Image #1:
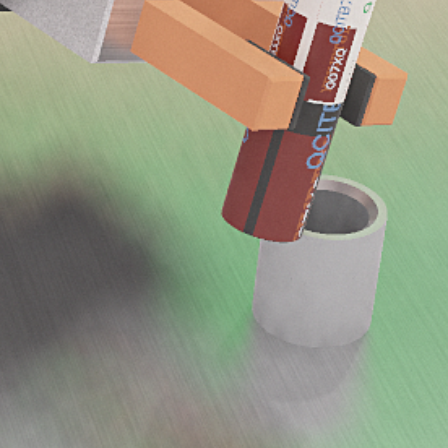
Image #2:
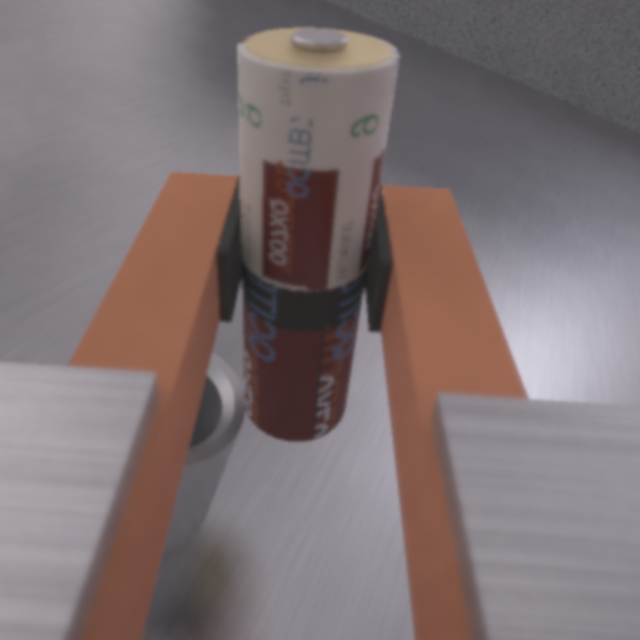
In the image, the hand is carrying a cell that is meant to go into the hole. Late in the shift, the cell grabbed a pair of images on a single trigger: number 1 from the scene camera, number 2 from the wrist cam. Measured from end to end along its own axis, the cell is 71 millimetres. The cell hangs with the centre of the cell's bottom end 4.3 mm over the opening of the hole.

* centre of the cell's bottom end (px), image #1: [261, 224]
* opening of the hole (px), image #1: [326, 206]
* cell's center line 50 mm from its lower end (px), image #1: [317, 40]
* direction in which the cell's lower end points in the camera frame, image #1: [-0.24, 0.91, 0.35]
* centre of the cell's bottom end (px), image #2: [295, 399]
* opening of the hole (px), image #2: [169, 395]
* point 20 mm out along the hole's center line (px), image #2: [187, 323]
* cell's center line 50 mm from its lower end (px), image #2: [309, 182]
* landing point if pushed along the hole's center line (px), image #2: [289, 412]
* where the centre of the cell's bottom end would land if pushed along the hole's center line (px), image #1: [259, 238]

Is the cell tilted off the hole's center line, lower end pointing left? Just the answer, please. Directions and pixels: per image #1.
yes

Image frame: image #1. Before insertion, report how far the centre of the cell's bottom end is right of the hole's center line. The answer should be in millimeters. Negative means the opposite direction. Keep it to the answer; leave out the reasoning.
-15.6

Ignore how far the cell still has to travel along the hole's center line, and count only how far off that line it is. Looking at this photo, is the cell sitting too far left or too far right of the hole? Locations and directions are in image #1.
It's sitting too far left.

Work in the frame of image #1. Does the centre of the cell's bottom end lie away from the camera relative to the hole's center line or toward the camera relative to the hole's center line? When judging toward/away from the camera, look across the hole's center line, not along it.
toward

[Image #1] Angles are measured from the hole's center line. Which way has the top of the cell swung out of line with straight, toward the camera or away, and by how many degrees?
Away from the camera, 11.5°

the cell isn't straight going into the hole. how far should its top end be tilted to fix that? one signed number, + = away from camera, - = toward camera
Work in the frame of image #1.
-11.5°

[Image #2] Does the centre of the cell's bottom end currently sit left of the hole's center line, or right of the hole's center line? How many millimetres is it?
right, 24.3 mm
